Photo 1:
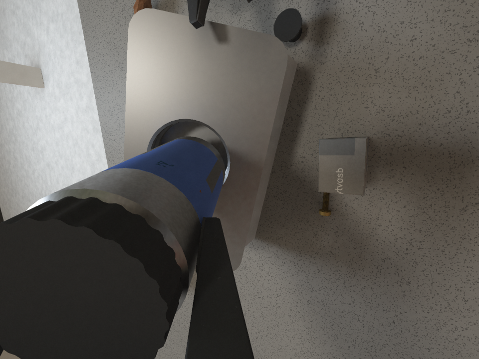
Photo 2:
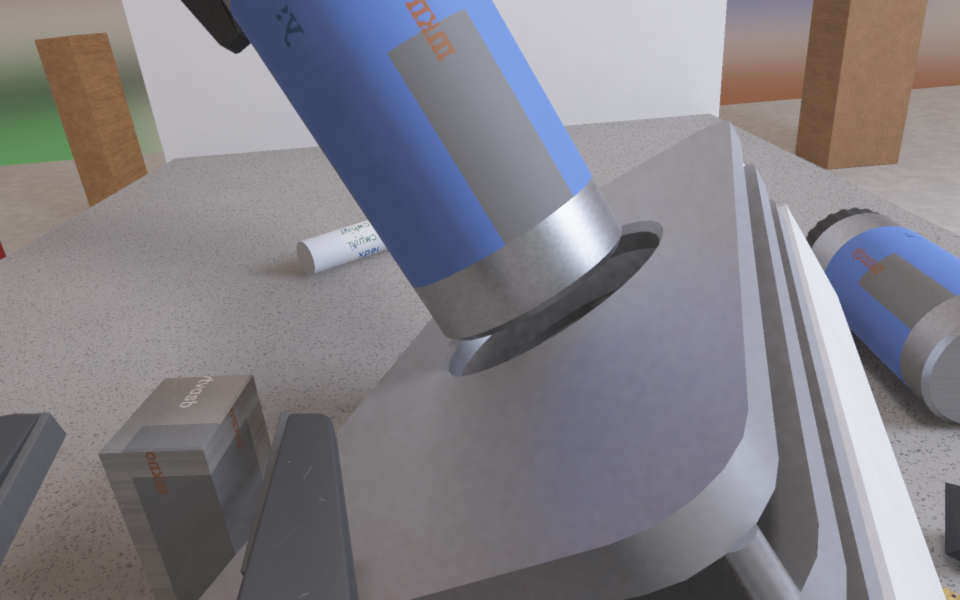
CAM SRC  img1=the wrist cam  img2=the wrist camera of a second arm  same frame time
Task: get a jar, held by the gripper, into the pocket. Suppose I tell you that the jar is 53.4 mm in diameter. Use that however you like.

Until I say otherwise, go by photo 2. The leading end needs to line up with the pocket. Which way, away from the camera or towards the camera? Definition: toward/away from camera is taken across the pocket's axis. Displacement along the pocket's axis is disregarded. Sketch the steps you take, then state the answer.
Photo 2: leading end at [534, 285], pocket at [545, 294]
Photo 1: leading end at [191, 170], pocket at [188, 161]
Let g be the gap along the axis, d the offset away from photo 2's camera, and s the offset to the right in photo 2
s ≈ -1.0 mm
In photo 2 it looks 3.7 mm out along the axis: 0.97 g + 0.25 d = 3.7
In photo 1 it looks 6.1 mm across the axis (right is positive): 0.85 d - 0.53 s = 6.1
Solving: g = 2.1 mm, d = 6.6 mm
Final answer: towards
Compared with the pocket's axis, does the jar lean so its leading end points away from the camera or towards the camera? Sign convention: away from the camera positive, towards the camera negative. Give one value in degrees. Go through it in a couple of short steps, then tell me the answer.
If it were straight, the jar would be seen about 77° from end-on
It's seen about 76° from end-on
Its rear end leans 77 - 76 = 1° towards the camera, so its leading end points away from the camera
Final answer: 1
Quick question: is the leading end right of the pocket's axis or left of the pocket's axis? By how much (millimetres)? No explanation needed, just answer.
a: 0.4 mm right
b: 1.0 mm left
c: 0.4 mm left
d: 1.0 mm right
b
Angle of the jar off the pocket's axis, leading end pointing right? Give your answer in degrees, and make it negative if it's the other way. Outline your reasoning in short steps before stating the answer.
Leading end at [534, 285]
50 mm back along its center line: [430, 116]
If it were straight, that would be at [424, 120]
The difference has a component of 7.2 px right
At about 4.08 px/mm, that's 7.2 / 4.08 = 1.8 mm
Its rear end leans asin(1.8 / 50) = 2° that way, so its leading end points left
Final answer: -2
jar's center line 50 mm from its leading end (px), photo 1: [170, 193]
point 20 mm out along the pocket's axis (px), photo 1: [182, 168]
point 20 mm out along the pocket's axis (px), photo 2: [501, 229]
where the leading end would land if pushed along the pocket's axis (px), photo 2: [538, 292]
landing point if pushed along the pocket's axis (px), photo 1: [192, 169]
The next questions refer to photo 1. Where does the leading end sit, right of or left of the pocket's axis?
right
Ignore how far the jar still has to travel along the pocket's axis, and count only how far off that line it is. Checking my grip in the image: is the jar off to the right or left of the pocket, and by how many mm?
Right, 2.6 mm
